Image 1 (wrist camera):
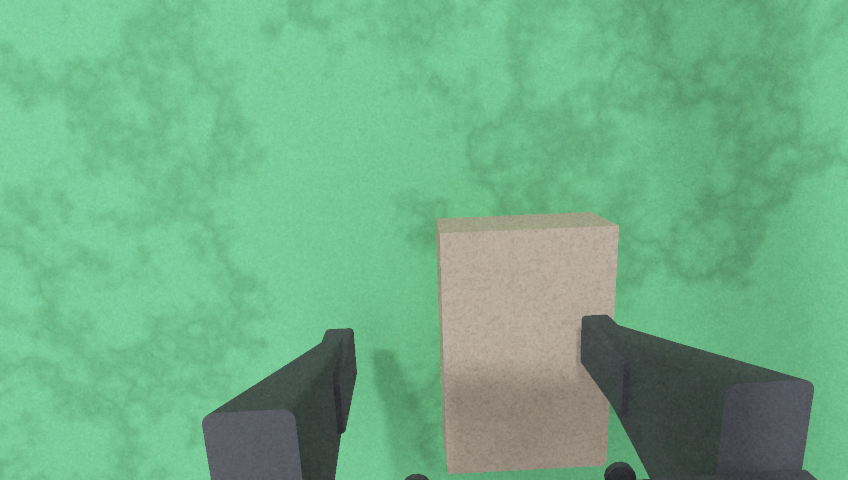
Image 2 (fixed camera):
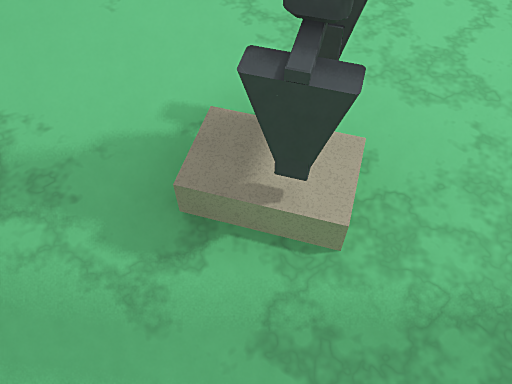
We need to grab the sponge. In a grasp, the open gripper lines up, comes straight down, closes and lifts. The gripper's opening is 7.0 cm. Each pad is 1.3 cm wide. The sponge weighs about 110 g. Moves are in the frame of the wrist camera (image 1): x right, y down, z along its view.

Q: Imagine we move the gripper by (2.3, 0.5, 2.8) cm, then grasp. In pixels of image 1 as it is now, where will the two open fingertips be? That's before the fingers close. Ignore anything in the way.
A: (428, 348) and (618, 338)

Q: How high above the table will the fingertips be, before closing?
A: 1.6 cm

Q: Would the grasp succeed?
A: Yes

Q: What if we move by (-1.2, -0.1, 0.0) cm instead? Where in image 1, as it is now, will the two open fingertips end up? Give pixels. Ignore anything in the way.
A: (315, 350) and (540, 337)

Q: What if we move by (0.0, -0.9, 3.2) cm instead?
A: (367, 308) and (554, 298)

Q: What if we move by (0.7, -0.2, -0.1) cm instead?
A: (376, 347) and (602, 335)
